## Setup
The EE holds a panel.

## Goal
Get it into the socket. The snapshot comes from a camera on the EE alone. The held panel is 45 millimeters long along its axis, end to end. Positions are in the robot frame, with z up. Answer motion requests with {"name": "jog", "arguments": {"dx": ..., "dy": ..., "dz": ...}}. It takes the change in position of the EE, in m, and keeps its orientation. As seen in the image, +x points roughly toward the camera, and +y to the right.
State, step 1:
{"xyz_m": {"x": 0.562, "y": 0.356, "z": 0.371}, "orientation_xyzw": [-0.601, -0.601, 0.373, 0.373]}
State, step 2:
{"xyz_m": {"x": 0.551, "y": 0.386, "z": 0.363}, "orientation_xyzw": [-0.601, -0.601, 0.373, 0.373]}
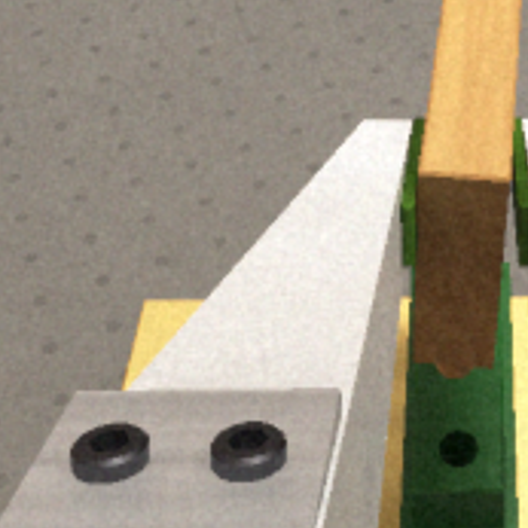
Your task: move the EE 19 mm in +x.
{"name": "jog", "arguments": {"dx": 0.019, "dy": 0.000, "dz": 0.000}}
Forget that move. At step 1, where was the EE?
{"x": 0.562, "y": 0.356, "z": 0.371}
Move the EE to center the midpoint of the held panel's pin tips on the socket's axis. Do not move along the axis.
{"name": "jog", "arguments": {"dx": 0.004, "dy": -0.001, "dz": 0.000}}
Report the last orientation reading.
[-0.601, -0.601, 0.373, 0.373]
